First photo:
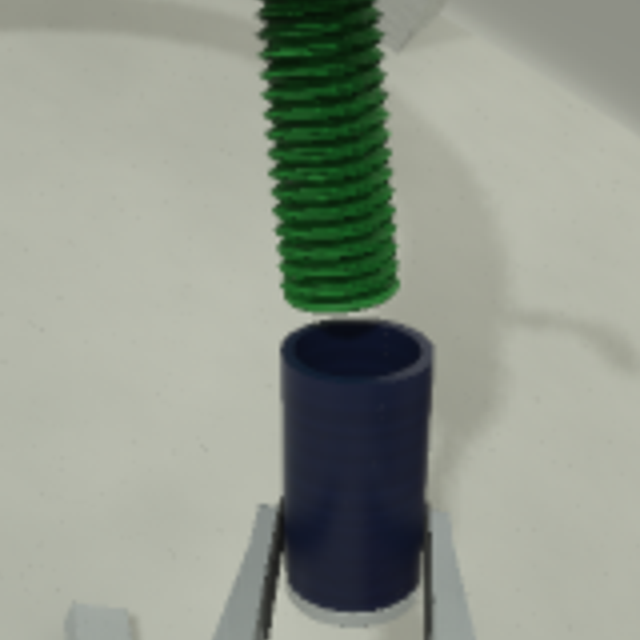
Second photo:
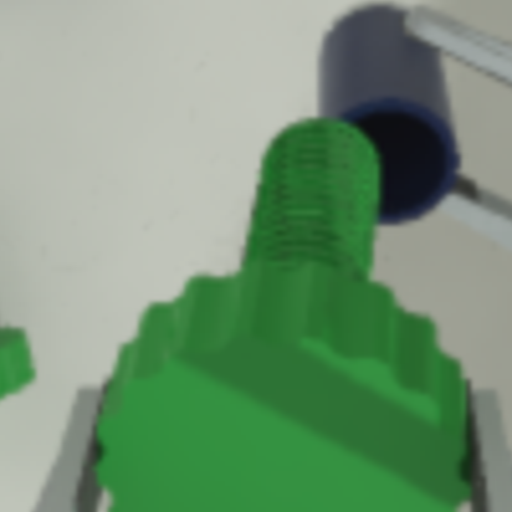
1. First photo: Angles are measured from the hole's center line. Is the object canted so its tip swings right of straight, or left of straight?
Right
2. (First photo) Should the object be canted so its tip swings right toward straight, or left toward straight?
Left
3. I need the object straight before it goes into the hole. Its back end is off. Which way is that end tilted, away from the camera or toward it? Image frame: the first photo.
Away from the camera.
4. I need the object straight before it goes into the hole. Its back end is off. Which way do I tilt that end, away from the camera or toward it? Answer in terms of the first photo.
Toward the camera.
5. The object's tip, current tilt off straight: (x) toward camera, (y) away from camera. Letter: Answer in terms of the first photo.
x
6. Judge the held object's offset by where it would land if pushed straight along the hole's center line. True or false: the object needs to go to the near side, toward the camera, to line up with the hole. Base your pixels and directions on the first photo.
True
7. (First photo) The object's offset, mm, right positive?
-2.8 mm
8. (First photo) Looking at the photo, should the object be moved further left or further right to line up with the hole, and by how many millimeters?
Further right, 2.8 mm
